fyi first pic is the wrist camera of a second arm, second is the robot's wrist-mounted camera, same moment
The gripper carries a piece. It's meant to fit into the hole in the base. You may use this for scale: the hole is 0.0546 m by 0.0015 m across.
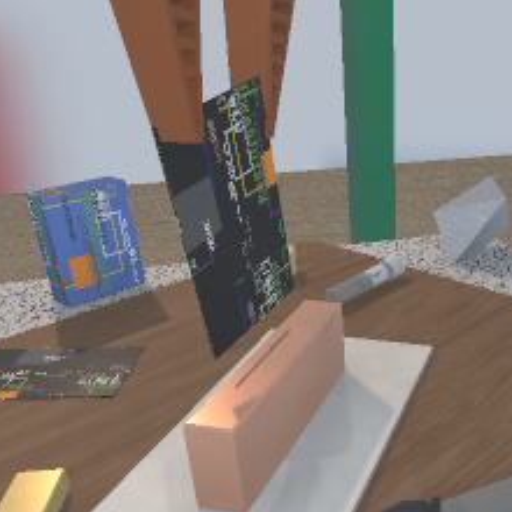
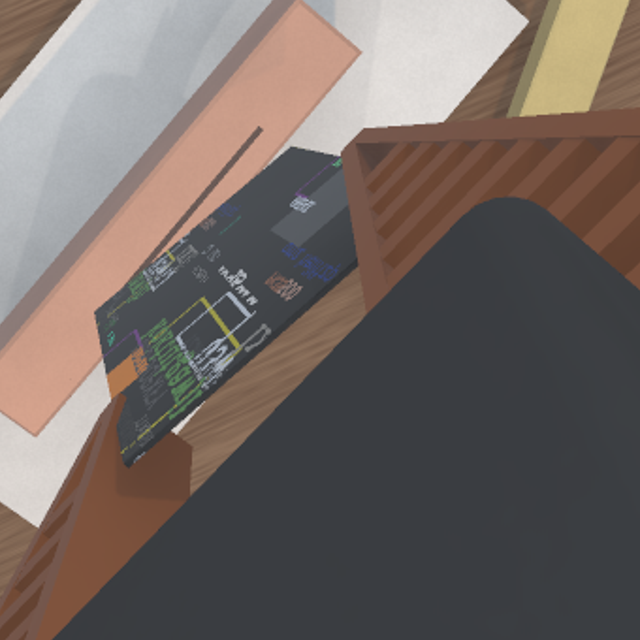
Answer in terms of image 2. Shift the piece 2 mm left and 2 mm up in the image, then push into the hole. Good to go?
Not yet. That move goes the wrong way. Swing the piece's back end 6 degrees left and 8 degrees down in the image, pivoting on its leading end. Turn it 12 degrees counterclockwise, as seen from its back end. Move the piece 2 mm left and 2 mm down in the image. Then push it straight in.

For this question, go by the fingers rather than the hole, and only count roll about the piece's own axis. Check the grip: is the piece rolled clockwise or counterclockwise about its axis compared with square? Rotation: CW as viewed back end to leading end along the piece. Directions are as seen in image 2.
Clockwise

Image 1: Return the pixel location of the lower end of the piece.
[257, 321]

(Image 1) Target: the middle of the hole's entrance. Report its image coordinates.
[264, 356]

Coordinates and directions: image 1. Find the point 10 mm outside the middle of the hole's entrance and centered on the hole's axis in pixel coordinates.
[262, 334]

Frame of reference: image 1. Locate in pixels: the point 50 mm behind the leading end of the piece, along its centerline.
[232, 204]

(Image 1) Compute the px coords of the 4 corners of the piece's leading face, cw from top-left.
[216, 357], [291, 290], [293, 290], [218, 358]

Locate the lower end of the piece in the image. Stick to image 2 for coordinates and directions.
[195, 228]

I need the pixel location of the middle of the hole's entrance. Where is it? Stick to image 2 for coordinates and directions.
[184, 218]

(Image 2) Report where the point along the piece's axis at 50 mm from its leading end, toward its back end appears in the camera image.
[240, 269]

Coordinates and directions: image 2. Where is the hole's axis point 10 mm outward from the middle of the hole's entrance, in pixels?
[185, 230]

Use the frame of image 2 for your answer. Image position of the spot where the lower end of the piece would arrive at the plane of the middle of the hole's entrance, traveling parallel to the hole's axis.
[193, 208]

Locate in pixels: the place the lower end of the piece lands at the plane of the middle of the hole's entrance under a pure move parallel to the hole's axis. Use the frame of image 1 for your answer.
[261, 359]

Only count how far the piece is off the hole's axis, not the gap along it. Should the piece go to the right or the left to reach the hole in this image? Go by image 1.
The right
